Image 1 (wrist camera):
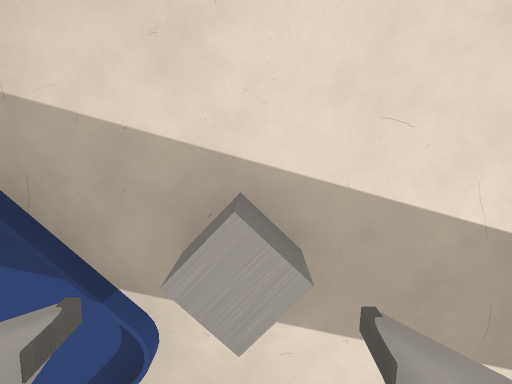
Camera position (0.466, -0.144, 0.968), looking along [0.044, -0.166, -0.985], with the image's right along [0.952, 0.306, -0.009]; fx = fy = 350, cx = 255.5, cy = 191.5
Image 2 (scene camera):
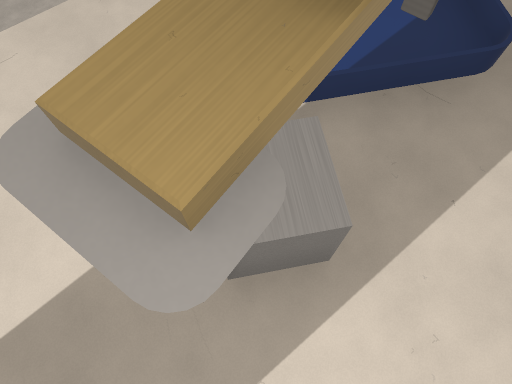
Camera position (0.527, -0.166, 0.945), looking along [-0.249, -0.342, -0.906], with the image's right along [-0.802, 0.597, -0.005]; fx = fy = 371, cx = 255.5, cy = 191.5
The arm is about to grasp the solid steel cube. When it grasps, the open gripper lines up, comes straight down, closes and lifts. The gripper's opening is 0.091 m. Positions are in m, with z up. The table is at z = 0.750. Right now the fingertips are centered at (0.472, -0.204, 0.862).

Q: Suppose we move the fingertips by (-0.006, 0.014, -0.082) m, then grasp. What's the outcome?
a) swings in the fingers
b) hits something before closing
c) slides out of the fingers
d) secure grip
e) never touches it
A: c

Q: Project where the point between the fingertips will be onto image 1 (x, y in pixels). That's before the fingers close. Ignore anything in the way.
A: (233, 211)
